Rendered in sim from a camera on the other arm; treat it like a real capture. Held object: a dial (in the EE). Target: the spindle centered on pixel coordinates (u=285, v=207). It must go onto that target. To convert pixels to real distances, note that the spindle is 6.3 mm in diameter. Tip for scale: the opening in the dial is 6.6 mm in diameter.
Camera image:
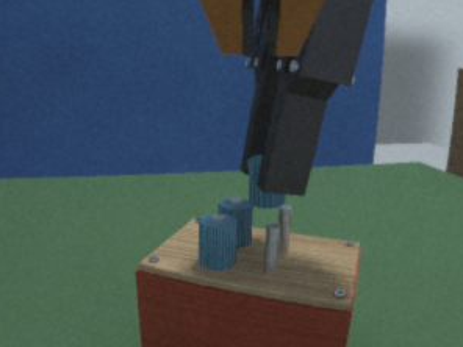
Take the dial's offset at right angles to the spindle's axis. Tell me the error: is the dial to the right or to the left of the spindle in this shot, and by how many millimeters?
To the left, 9.4 millimeters
